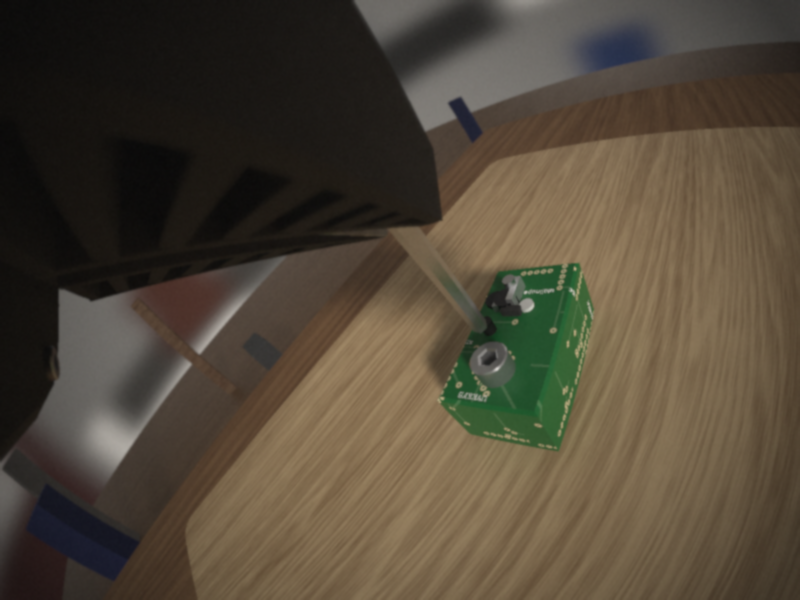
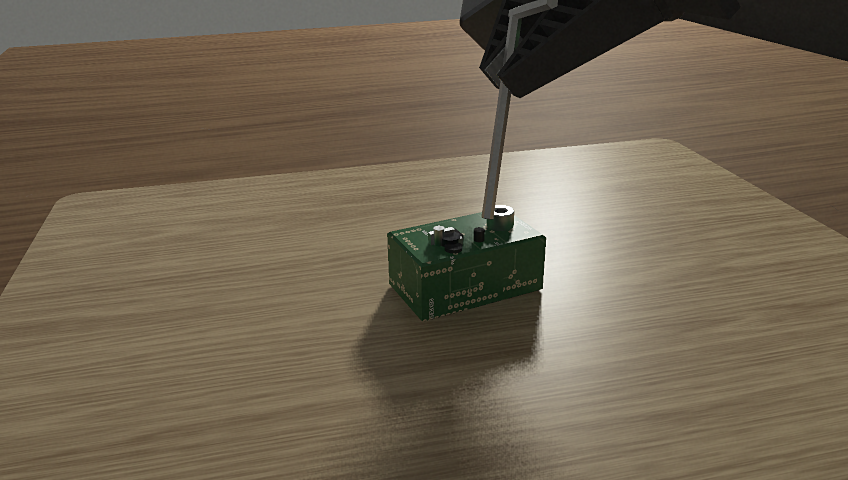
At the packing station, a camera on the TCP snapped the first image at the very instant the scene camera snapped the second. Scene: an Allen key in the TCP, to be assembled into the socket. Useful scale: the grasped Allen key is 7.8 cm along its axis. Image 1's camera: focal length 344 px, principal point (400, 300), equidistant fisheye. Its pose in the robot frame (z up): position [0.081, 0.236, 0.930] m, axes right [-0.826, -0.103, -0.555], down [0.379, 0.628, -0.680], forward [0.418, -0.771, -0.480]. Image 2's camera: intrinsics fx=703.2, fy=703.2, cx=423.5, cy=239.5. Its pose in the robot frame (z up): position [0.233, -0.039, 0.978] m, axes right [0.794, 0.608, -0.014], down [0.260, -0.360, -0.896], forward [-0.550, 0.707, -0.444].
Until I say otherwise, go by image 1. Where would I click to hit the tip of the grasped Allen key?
(479, 326)

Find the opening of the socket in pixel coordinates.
(487, 357)

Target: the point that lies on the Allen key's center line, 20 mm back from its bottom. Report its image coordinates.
(454, 292)

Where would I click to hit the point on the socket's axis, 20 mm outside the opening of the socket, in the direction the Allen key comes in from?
(450, 304)

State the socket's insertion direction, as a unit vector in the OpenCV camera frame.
[0.55, 0.68, 0.48]

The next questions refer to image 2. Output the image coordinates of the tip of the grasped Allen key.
(487, 218)

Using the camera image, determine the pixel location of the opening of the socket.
(500, 210)

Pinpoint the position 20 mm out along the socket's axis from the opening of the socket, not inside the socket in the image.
(502, 161)

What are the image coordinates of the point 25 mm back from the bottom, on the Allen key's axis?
(496, 152)

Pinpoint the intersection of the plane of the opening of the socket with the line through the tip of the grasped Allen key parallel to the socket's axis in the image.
(487, 220)

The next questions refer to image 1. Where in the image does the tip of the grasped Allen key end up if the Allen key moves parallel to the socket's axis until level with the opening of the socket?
(481, 328)

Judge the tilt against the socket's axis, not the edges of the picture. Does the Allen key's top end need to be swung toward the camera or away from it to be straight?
The top end needs to be swung away from the camera.

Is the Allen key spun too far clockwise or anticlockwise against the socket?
clockwise

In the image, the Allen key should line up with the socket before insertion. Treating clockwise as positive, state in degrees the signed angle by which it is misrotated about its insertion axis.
+7°

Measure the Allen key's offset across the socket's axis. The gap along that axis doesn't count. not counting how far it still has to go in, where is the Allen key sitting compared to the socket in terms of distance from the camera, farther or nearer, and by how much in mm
farther, 11 mm
